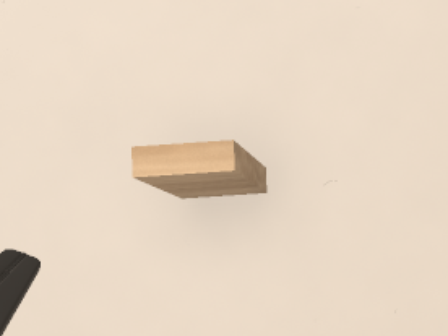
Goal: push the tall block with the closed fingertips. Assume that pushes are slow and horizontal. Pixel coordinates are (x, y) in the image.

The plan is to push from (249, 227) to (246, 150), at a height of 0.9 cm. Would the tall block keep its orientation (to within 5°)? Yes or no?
No
